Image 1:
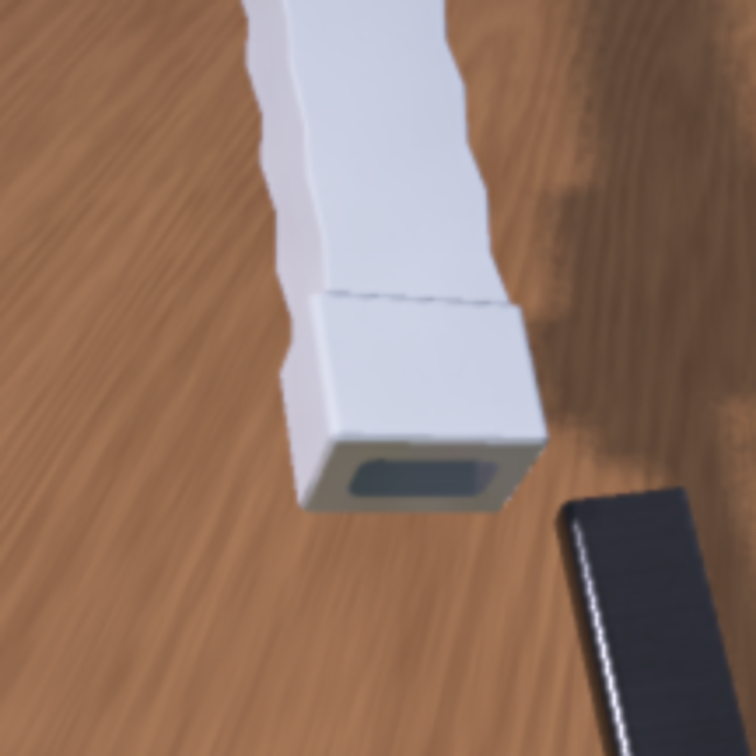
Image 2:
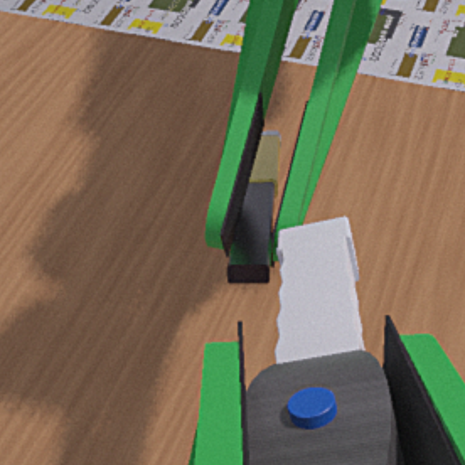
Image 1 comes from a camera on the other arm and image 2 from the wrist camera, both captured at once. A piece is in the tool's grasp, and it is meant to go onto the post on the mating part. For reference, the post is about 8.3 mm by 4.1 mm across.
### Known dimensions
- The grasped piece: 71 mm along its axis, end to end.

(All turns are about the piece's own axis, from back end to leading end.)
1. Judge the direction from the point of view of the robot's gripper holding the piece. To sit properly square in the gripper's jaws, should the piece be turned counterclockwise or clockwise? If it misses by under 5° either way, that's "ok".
Clockwise
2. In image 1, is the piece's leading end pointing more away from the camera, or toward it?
Toward
